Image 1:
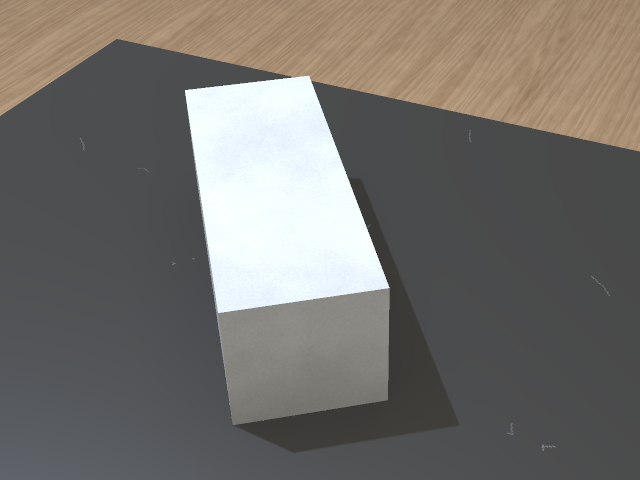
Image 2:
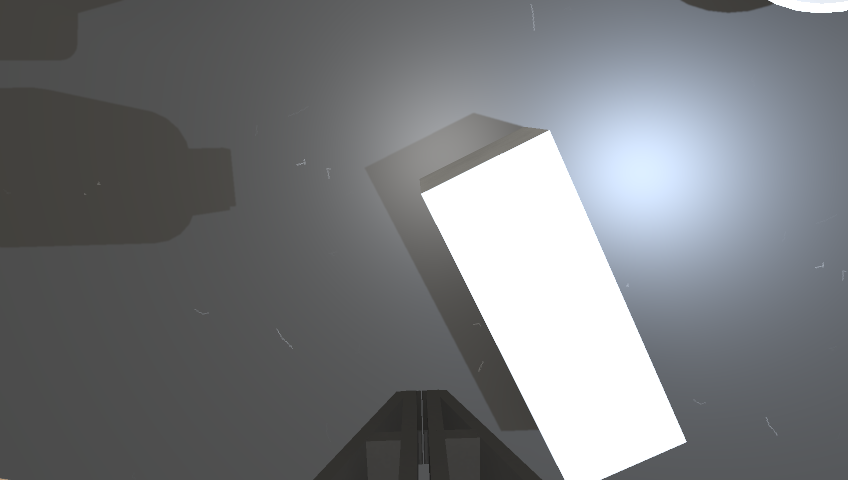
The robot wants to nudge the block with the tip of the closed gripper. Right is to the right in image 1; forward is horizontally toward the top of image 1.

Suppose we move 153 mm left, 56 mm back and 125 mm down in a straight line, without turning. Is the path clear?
Yes
